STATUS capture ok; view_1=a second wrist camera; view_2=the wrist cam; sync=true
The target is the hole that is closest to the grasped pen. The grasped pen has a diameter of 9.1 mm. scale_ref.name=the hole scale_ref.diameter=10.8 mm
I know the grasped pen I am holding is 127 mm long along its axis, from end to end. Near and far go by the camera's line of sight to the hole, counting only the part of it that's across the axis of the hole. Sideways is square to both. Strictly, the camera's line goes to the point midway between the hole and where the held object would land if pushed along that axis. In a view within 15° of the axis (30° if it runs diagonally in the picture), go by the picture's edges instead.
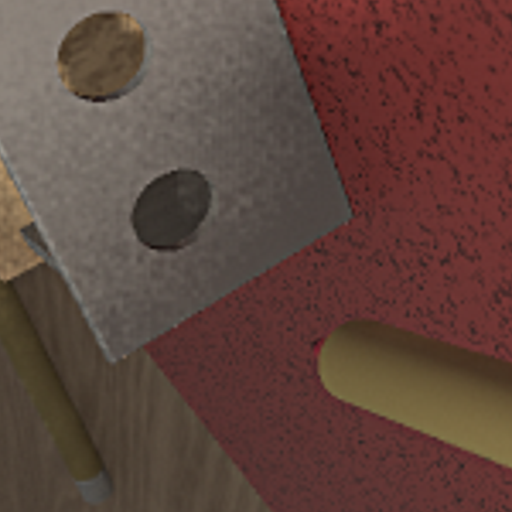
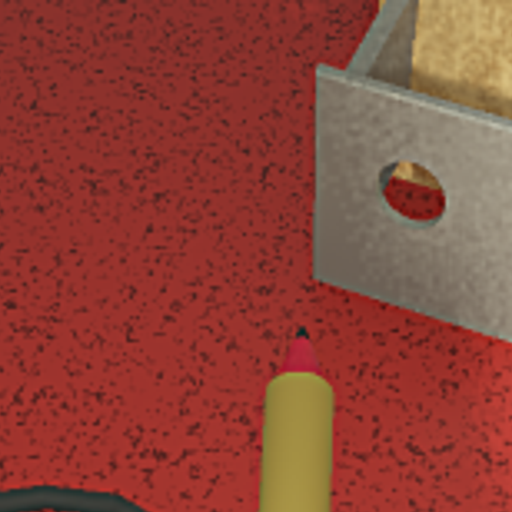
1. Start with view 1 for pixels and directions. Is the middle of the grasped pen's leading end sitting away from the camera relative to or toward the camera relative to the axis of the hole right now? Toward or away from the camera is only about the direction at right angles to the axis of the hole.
Away

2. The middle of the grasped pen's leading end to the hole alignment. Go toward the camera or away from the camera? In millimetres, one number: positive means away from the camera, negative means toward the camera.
-3.9

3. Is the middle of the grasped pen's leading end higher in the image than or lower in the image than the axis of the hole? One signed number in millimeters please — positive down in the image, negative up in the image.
2.5

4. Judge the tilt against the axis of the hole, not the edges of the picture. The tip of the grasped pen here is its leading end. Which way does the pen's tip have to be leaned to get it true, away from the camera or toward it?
Toward

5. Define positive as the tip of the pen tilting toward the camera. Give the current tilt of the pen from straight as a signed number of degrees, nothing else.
-19

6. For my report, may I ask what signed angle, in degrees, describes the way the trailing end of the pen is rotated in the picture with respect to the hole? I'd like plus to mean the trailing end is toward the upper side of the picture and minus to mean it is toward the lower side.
+8°
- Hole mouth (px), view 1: (176, 210)
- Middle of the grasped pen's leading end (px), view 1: (315, 344)
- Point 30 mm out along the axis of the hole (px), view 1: (312, 313)
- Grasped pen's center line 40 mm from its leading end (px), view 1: (489, 406)
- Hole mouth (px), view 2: (410, 196)
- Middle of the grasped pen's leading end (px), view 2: (302, 328)
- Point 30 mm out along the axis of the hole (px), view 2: (331, 345)
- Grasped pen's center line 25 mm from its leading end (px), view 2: (295, 480)
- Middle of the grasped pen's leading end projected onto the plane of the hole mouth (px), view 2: (381, 182)
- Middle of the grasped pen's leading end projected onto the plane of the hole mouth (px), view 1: (183, 242)
